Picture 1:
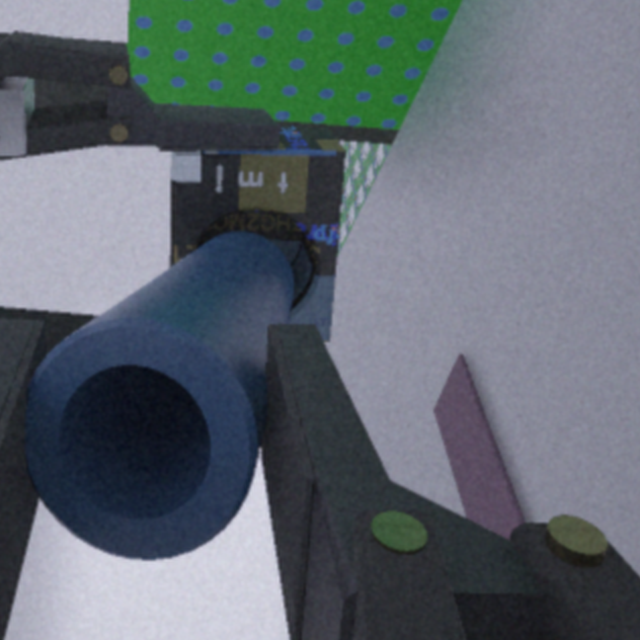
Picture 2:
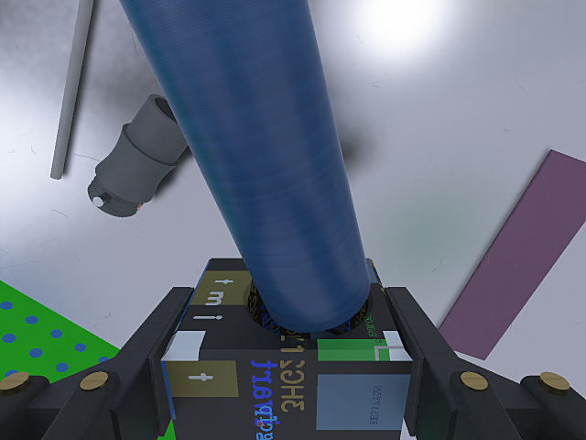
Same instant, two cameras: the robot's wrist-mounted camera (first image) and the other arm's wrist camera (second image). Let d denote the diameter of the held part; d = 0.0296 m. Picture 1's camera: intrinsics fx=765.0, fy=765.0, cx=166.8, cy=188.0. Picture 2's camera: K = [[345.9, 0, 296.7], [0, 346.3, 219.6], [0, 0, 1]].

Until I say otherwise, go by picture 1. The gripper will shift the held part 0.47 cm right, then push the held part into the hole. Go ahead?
Not yet. Swing the held part's tail end 7° right and 18° farther from the camera, pivoting on its tip. Then make that move, and push it straight in.
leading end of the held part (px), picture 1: (240, 284)
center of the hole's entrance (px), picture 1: (254, 269)
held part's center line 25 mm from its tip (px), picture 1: (229, 299)
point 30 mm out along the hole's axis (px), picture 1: (265, 319)
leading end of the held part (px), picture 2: (316, 287)
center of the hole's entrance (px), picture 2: (307, 294)
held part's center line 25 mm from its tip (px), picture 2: (291, 214)
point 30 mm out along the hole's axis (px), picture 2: (309, 197)
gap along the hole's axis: 0.50 cm
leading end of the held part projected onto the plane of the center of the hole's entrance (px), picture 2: (316, 302)
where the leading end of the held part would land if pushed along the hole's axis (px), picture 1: (238, 276)
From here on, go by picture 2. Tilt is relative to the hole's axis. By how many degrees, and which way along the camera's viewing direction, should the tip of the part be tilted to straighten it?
12° toward the camera
